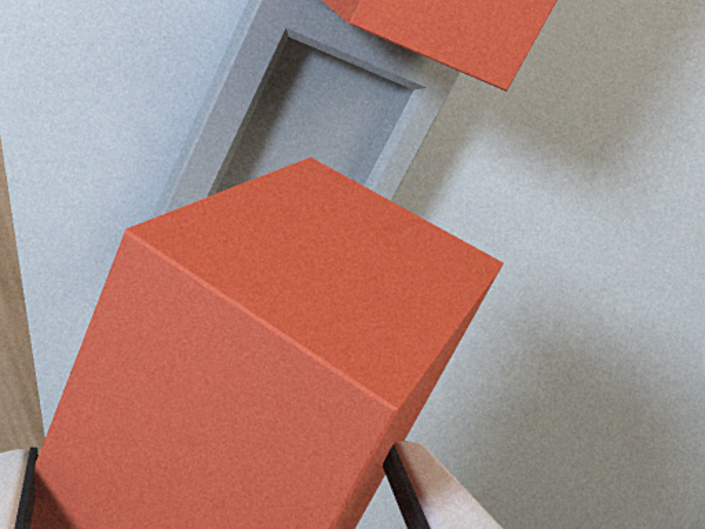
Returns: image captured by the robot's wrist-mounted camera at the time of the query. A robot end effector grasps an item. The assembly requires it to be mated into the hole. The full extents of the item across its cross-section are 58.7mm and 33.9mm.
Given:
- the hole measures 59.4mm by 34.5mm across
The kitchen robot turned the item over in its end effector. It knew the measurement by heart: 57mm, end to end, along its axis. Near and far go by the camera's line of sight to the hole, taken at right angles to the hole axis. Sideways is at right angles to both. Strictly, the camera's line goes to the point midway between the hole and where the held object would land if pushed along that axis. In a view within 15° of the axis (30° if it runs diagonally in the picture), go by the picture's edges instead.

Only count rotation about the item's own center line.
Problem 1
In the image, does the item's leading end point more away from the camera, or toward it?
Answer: away
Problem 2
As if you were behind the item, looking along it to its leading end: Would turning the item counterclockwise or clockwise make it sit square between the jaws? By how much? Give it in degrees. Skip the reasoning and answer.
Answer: counterclockwise, 24 degrees
